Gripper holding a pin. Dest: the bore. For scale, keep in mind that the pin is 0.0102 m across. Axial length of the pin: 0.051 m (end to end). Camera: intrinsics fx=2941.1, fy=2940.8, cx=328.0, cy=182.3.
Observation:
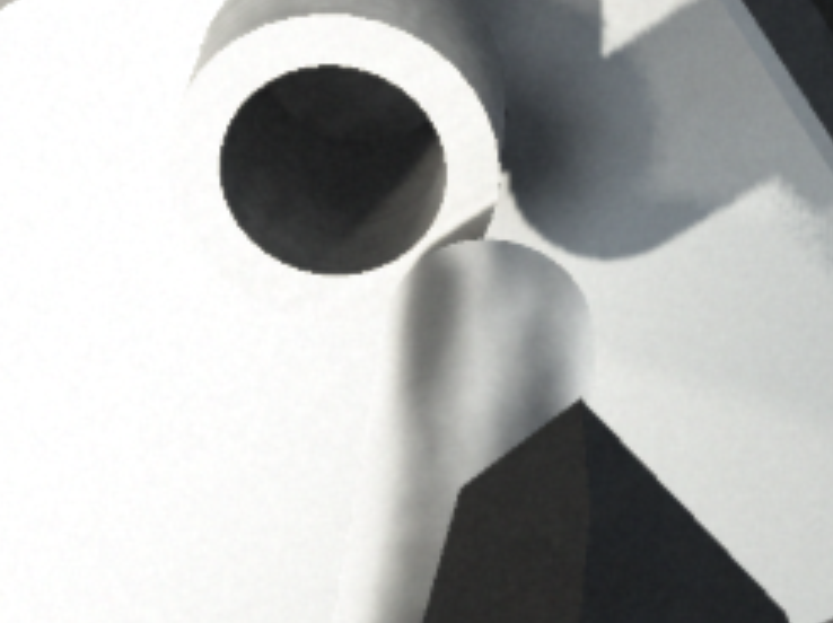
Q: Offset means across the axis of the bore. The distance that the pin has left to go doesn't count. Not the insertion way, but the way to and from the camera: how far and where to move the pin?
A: 6.7 mm closer to the camera

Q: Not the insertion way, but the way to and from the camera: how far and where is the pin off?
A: 6.7 mm too far from the camera

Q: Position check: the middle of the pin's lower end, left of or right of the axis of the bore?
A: Right
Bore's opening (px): [332, 171]
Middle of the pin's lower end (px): [488, 334]
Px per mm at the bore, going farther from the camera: 19.2
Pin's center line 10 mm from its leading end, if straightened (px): [480, 431]
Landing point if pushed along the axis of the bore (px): [489, 322]
